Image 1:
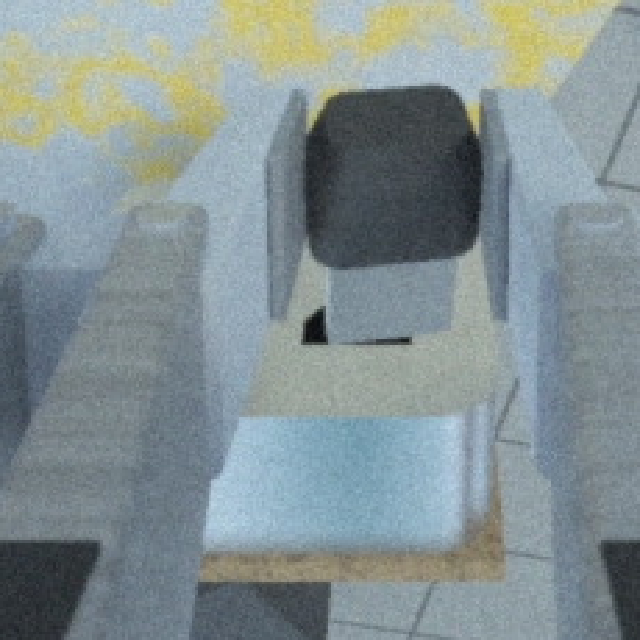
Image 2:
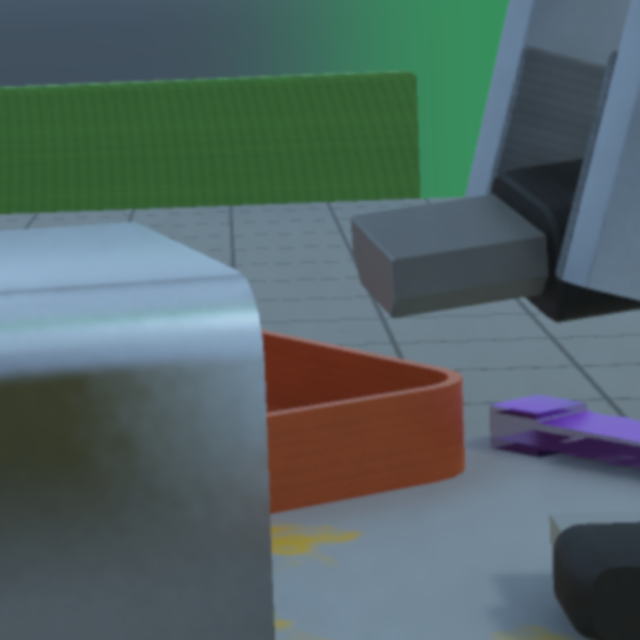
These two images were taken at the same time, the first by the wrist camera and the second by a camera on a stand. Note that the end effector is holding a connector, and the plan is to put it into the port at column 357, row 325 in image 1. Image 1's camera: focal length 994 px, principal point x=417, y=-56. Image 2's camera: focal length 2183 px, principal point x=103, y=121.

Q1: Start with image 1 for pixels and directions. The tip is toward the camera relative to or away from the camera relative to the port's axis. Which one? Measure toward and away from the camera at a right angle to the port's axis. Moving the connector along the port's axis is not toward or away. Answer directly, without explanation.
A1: toward
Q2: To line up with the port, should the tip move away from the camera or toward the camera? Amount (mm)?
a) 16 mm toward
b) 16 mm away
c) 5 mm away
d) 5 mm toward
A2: b
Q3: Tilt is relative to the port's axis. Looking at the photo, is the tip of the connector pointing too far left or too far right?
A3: It's pointing too far left.
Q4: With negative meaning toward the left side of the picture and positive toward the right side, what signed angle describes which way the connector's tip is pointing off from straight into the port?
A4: -3°
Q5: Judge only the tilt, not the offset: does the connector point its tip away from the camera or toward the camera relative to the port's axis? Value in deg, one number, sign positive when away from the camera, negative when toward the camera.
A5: 5
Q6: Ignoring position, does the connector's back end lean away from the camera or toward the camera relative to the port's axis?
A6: toward
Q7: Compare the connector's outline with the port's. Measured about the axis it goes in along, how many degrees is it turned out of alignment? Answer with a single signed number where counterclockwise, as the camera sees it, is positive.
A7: +10 degrees
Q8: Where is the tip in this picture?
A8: x=385, y=316
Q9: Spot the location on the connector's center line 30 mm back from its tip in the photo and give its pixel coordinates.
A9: x=394, y=156
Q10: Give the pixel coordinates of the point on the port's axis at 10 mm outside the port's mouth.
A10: x=355, y=278
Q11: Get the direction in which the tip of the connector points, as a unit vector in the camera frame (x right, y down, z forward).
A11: [-0.05, 0.86, 0.51]
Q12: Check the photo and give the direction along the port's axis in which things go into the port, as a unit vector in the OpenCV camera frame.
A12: [0.00, 0.90, 0.43]
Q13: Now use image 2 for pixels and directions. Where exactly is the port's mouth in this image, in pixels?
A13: x=214, y=408
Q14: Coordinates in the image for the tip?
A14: x=373, y=269
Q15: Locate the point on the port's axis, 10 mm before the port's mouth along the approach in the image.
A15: x=299, y=401
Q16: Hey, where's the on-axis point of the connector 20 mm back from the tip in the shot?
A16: x=542, y=242
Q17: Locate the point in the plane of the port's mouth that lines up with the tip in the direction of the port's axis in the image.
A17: x=220, y=280
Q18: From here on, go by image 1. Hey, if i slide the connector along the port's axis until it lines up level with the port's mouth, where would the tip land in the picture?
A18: x=387, y=405
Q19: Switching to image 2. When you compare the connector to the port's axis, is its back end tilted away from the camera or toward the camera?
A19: toward
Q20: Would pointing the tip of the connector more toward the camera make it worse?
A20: No
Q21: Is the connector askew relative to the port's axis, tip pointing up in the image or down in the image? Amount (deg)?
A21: down, 5 deg
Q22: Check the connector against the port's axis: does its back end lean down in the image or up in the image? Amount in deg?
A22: up, 5 deg
